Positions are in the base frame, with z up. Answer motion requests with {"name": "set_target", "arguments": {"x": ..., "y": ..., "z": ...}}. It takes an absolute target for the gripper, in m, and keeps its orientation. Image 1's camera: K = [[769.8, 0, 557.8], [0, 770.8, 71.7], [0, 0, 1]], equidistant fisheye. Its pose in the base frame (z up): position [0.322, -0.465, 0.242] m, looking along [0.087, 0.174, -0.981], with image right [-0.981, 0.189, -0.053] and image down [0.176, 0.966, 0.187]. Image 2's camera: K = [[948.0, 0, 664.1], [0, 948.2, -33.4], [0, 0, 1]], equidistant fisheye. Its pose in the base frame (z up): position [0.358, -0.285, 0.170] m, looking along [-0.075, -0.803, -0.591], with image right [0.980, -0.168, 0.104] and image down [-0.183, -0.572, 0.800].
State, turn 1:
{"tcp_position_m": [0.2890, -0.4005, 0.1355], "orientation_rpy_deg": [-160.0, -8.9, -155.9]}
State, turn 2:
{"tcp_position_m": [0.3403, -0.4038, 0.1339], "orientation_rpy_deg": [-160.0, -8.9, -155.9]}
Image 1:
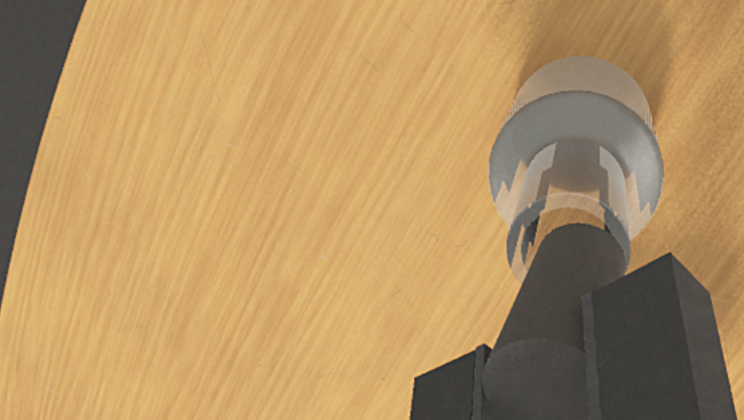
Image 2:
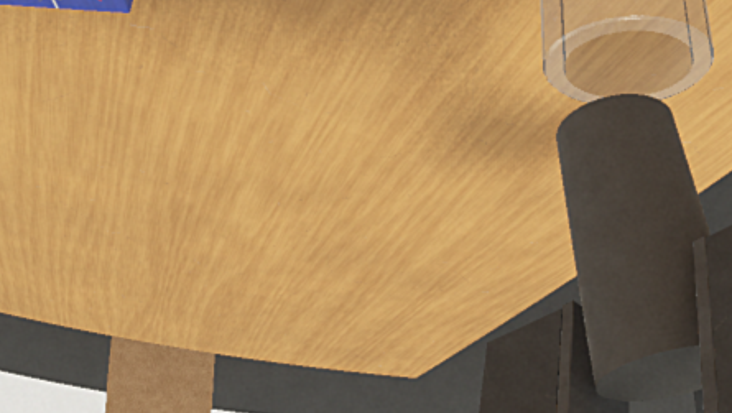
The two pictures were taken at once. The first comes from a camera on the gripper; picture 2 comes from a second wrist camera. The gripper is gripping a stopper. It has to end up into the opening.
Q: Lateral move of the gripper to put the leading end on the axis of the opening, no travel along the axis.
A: {"name": "set_target", "arguments": {"x": 0.3434, "y": -0.4025, "z": 0.1339}}
